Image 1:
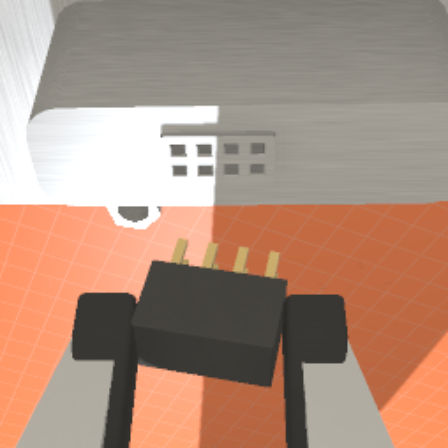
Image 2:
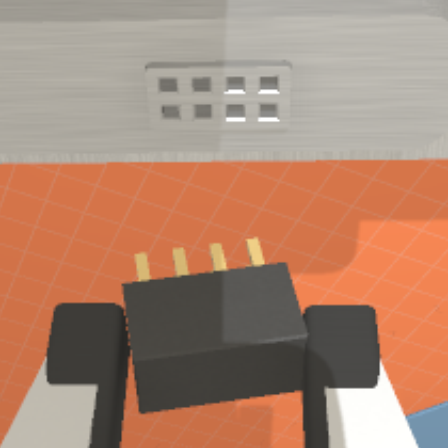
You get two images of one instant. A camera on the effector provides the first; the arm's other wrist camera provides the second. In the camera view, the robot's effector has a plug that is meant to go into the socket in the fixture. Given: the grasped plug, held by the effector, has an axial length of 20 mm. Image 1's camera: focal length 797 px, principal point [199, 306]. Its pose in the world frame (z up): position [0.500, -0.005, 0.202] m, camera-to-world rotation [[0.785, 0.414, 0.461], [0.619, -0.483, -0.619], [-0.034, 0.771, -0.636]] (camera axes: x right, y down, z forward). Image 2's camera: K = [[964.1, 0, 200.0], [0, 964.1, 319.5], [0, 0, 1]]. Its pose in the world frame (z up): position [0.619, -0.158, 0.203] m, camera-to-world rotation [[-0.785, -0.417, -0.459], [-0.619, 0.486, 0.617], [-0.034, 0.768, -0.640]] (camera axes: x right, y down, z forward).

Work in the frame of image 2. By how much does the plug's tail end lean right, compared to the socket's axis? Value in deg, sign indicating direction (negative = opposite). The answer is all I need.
11
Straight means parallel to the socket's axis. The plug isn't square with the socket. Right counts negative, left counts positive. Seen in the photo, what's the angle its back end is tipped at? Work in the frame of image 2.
-11°
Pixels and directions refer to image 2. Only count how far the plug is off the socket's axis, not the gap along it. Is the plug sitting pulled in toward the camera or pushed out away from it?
Pushed out away from the camera, 4.7 mm.
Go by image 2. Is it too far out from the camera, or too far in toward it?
Too far out from the camera, 4.7 mm.
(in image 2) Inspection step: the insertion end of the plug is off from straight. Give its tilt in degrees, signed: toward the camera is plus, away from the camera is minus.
-2°
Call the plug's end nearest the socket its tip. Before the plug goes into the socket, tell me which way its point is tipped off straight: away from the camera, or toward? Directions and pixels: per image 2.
Away
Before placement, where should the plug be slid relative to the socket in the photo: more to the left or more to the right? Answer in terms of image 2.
It should be slid more to the right.
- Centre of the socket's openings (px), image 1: [218, 160]
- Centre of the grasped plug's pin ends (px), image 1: [228, 258]
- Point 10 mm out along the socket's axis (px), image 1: [217, 195]
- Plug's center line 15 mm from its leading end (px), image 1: [209, 330]
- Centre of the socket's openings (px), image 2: [218, 99]
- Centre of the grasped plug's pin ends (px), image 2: [197, 263]
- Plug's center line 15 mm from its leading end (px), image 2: [215, 345]
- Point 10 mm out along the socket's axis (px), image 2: [217, 141]
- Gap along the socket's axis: 30.2 mm
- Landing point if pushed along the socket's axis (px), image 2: [204, 123]
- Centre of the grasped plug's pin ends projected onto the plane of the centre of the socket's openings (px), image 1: [230, 141]
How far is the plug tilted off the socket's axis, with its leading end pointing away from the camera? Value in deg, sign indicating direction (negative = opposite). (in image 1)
-2
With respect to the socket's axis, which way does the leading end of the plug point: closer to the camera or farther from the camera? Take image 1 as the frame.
Closer
